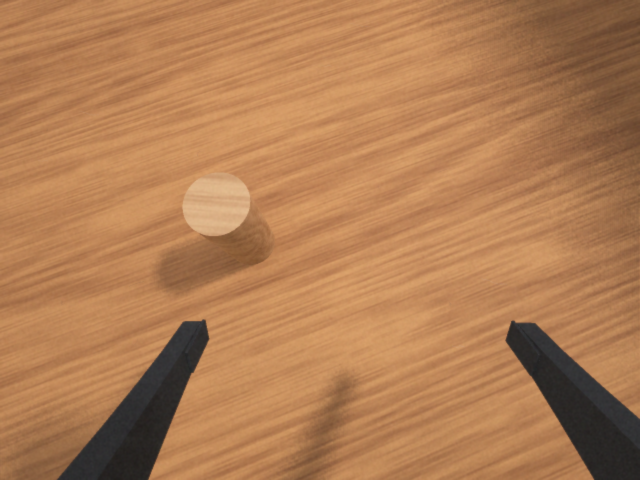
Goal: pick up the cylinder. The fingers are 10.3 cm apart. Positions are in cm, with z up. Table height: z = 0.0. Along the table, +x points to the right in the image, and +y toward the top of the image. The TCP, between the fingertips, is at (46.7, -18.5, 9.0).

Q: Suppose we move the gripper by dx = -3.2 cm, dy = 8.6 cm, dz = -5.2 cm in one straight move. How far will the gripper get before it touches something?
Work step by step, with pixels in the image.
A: Path of the gripper's tip: (356, 329) to (287, 171)
Height above the table: 9.0 cm to 3.8 cm
After 4.6 cm, a finger hits the cylinder at (199, 232).
Answer: About 4.6 cm

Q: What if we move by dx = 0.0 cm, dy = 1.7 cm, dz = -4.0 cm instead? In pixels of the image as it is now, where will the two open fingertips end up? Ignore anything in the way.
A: (240, 290) and (456, 291)

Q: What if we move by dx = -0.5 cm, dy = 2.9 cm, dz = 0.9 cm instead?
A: (191, 240) and (494, 240)
